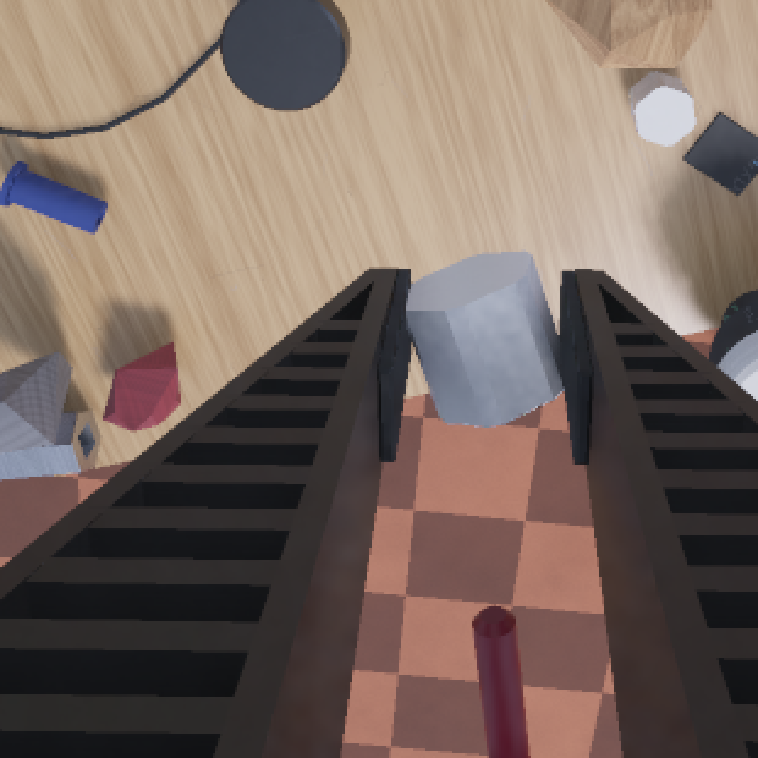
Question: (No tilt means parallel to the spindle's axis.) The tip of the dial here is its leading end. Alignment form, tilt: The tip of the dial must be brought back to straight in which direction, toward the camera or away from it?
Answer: The tip must be brought back 4° away from the camera.
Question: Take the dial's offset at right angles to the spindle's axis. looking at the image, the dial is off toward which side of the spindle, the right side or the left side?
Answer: the right side
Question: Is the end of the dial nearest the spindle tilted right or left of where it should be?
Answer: right
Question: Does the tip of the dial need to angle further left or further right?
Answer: Further left
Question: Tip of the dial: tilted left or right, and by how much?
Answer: Right by 12°
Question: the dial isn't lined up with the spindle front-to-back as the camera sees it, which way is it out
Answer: back, away from the camera
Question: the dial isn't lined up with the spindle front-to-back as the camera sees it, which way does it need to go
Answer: forward, toward the camera
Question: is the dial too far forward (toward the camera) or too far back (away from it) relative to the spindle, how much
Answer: too far back, 23 mm
